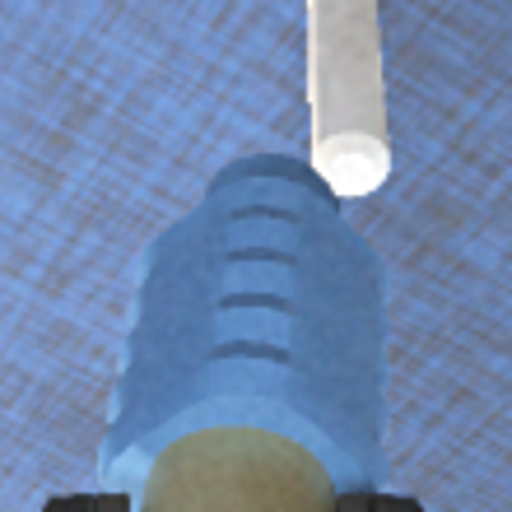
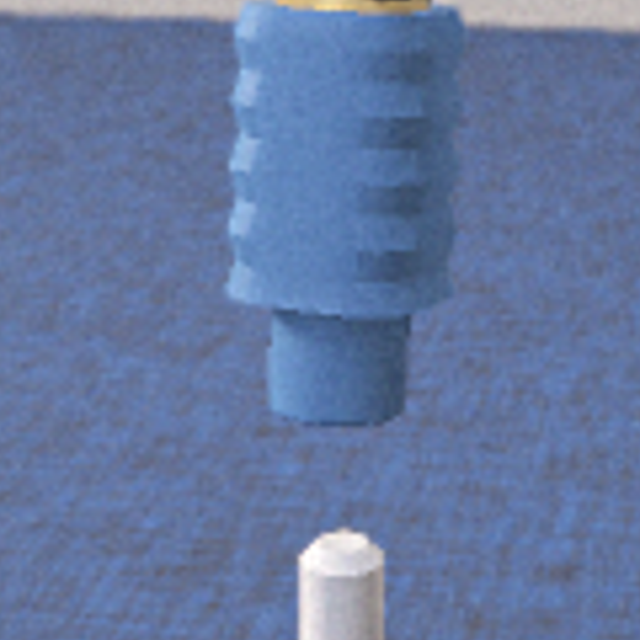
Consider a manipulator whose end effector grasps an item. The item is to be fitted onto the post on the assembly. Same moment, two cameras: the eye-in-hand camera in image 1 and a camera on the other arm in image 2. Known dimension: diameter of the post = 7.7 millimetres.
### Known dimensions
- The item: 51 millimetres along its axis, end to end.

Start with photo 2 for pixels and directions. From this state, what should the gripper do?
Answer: Tilt the item's rear end 3 degrees to the left and 5 degrees toward the viewer, pivoting on its leading end. Shift the item 8.4 mm toward the viewer. Then push it straight on.
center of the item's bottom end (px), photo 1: [271, 211]
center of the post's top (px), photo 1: [351, 173]
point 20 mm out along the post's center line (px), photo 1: [358, 307]
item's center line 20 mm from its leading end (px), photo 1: [256, 344]
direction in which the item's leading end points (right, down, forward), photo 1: [0.08, -0.61, 0.79]
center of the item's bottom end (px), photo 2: [337, 407]
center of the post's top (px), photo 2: [342, 542]
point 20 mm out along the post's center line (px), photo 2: [339, 335]
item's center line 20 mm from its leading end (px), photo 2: [345, 200]
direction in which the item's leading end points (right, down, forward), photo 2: [-0.05, 0.99, 0.15]
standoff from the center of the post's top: 9.9 mm
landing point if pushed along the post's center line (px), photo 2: [338, 505]
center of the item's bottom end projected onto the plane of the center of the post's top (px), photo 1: [271, 148]
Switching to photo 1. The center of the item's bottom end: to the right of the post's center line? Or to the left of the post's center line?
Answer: left
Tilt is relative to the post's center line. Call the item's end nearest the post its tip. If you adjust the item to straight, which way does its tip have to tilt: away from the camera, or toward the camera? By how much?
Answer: Toward the camera, 5 degrees
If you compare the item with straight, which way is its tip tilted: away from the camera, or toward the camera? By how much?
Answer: Away from the camera, 5 degrees
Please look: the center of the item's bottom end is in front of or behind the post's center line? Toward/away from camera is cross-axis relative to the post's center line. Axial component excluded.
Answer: in front
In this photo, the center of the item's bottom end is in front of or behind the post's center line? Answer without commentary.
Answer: in front
